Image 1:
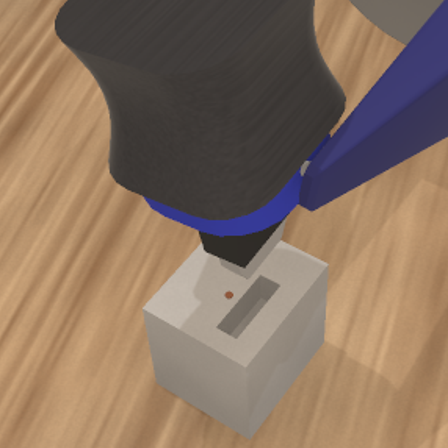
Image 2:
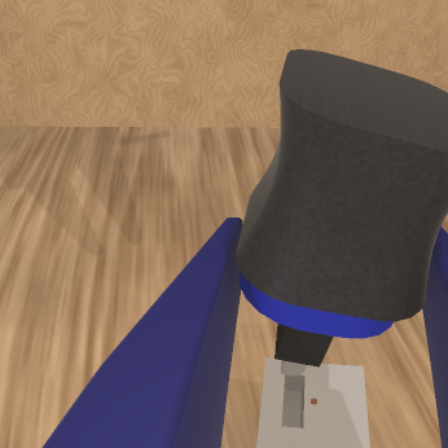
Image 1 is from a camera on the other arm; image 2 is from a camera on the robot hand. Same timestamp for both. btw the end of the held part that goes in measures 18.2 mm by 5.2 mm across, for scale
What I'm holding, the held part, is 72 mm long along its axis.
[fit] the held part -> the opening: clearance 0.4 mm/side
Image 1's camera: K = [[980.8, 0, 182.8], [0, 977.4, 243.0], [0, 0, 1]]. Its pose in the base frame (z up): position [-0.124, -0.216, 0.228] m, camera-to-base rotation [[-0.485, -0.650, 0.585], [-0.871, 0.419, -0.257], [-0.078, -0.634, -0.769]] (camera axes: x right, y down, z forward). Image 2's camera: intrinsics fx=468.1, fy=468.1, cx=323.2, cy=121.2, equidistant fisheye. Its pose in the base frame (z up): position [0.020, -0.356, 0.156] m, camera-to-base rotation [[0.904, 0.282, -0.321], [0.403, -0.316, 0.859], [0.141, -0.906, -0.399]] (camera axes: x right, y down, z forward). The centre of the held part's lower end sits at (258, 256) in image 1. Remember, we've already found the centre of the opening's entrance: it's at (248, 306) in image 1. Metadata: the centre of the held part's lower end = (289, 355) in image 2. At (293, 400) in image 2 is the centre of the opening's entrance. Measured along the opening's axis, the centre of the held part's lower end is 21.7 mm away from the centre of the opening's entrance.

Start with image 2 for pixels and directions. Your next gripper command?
Tilt the held part's tail end 8° left and 4° towards the camera, pivoting on its bottom. Move the held part 3.3 mm right. Then guide it straight in.

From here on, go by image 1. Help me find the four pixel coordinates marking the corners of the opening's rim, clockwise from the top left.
(260, 274), (280, 285), (236, 339), (215, 327)

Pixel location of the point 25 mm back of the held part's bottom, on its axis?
(238, 177)

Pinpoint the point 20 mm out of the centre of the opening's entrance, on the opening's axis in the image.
(246, 254)

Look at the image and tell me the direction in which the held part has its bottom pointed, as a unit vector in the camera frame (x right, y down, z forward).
[0.22, 0.65, 0.72]

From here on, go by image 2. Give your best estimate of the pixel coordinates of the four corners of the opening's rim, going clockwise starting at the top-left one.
(285, 373), (305, 375), (303, 428), (281, 426)

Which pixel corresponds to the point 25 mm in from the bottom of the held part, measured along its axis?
(315, 287)

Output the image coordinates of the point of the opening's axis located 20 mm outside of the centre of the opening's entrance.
(301, 361)

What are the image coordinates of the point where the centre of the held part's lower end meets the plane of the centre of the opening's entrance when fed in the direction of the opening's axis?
(282, 398)

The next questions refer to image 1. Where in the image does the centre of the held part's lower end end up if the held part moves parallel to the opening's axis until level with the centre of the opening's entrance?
(260, 312)

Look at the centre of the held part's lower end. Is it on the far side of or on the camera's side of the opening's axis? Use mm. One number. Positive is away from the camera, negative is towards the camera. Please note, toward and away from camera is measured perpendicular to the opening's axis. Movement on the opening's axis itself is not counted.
-2.0

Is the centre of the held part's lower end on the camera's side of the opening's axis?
yes
